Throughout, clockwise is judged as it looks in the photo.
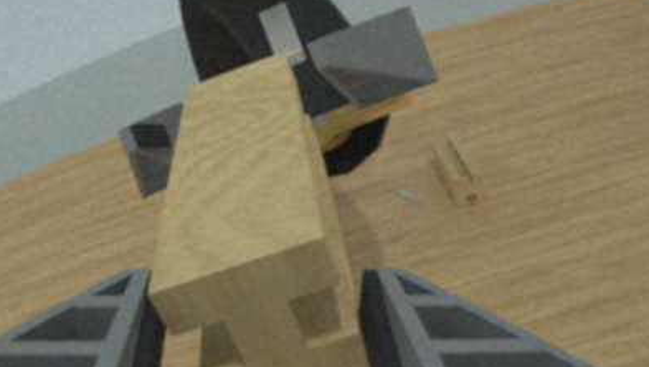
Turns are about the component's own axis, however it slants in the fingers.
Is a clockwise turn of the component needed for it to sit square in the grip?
yes
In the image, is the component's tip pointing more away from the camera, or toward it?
away
